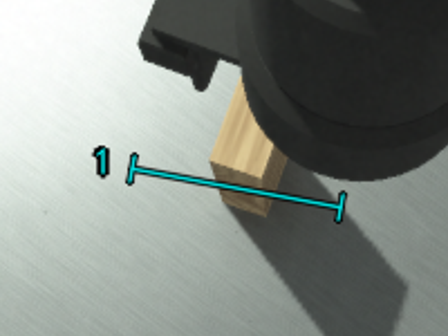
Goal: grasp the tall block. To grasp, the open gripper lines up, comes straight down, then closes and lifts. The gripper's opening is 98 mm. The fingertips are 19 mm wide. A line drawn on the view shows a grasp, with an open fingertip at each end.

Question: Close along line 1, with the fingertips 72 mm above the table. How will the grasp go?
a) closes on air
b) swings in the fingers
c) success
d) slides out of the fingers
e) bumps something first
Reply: c
